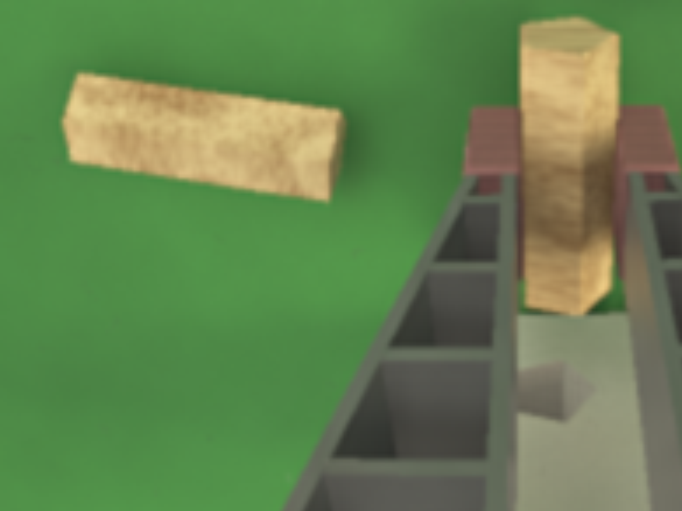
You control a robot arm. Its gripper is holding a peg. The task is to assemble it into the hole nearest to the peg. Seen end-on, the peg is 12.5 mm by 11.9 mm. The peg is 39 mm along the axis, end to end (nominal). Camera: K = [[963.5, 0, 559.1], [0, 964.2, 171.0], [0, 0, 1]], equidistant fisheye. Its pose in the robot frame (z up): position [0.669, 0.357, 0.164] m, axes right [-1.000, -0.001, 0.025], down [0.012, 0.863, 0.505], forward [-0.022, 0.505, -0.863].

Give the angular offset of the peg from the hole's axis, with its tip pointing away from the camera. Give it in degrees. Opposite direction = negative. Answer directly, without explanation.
0
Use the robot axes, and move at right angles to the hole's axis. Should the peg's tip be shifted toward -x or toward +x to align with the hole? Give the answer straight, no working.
+x
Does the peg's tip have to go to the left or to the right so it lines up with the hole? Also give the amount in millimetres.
Left, 2 mm
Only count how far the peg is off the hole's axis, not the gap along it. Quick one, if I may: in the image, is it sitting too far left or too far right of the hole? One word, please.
right
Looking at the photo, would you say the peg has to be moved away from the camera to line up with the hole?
No
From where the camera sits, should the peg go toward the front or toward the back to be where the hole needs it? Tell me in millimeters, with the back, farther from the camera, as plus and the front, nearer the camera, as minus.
-8 mm
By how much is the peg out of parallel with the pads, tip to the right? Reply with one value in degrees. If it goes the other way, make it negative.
0
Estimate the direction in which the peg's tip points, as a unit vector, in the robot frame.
[0.00, 1.00, 0.00]
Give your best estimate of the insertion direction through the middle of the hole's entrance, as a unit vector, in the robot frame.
[0.00, 1.00, 0.00]
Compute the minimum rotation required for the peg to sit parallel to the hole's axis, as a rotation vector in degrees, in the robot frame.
[0, 0, 0]
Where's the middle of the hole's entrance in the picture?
[549, 390]
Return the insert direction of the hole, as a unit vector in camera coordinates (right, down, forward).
[0.00, 0.86, 0.50]
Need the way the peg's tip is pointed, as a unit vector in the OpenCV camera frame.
[0.00, 0.86, 0.50]
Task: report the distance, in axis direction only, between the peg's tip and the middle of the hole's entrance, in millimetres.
12 mm
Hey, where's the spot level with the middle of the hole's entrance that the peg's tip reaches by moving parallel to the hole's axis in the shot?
[563, 352]
